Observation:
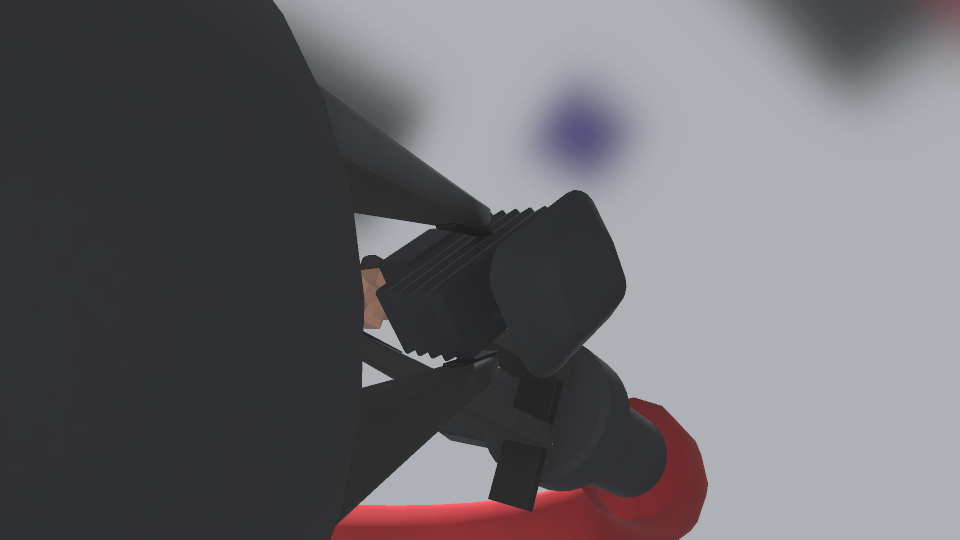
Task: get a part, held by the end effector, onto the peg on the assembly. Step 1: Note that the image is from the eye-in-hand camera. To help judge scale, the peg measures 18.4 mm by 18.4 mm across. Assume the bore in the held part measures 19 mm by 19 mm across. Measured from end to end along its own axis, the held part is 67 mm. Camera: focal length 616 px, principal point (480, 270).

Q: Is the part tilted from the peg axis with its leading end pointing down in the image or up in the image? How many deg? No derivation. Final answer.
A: up, 4°

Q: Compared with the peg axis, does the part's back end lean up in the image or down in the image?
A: down

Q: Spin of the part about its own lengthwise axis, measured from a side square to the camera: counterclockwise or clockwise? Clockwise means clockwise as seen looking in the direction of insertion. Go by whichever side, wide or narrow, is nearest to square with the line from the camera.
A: counterclockwise

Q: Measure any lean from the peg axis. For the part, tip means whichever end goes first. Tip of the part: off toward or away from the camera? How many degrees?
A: Away, 2°

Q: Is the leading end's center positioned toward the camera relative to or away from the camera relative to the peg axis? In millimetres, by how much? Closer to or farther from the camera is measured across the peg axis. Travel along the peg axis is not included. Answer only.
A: away, 2.8 mm

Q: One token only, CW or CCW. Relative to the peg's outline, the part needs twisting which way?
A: CCW

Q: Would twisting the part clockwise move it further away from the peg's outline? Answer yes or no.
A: Yes

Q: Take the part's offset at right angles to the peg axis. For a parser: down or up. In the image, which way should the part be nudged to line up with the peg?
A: down

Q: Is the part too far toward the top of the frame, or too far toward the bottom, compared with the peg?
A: Too far toward the top

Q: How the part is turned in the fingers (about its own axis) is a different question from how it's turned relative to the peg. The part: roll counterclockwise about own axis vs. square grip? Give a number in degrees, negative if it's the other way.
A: 29
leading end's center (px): (420, 277)
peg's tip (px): (384, 298)
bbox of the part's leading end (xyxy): [376, 226, 460, 330]
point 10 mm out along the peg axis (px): (402, 297)
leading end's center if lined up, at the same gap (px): (414, 296)
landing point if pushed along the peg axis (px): (390, 280)
